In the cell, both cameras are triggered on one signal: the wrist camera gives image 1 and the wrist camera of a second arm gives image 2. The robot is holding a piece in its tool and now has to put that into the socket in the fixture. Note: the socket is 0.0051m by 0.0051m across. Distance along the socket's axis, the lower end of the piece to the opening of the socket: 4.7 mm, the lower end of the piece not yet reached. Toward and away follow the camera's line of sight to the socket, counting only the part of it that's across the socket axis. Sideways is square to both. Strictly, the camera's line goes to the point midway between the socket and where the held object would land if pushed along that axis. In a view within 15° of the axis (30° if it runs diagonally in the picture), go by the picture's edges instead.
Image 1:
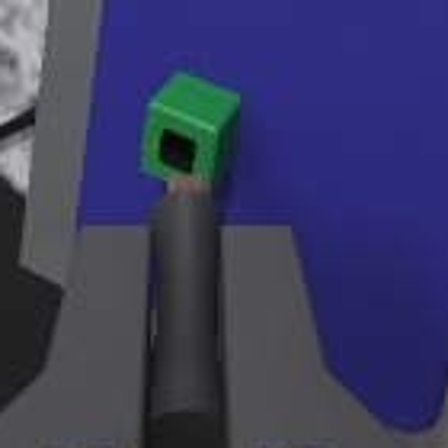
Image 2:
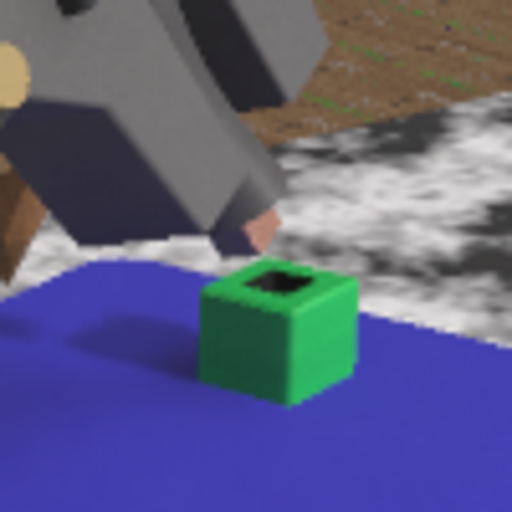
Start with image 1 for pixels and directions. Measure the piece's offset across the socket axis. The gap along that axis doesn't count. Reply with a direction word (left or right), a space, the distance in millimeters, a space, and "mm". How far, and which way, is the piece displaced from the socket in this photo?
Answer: right 3.5 mm
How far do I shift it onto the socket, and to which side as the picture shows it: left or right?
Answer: 3.5 mm to the left
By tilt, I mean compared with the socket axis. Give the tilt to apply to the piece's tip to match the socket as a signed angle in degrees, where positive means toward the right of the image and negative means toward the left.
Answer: +30°
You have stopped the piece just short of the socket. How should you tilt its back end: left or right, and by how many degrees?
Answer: Left, 30°
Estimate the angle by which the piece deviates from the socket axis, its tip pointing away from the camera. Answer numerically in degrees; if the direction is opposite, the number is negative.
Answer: -3
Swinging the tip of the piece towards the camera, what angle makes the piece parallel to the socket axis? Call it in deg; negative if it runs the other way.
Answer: -3
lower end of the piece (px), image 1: (186,187)
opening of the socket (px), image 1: (177,151)
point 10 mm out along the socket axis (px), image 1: (141,197)
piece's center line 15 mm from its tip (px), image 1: (186,311)
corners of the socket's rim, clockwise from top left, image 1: (162,126), (197,141), (192,176), (157,161)
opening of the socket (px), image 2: (279,282)
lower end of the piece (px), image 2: (251,241)
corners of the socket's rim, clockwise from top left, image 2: (237,285), (271,268), (320,279), (286,297)
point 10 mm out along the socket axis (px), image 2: (283,171)
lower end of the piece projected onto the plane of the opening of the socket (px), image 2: (250,293)
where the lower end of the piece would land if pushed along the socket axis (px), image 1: (201,165)
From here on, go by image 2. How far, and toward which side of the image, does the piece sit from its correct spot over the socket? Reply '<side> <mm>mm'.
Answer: left 2.5mm
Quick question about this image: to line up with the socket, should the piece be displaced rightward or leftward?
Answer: It should be displaced rightward.
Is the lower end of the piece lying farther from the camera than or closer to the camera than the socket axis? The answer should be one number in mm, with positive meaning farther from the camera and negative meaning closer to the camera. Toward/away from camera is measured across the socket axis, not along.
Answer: -2.7
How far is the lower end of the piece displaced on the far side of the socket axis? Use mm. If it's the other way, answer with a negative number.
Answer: -2.7
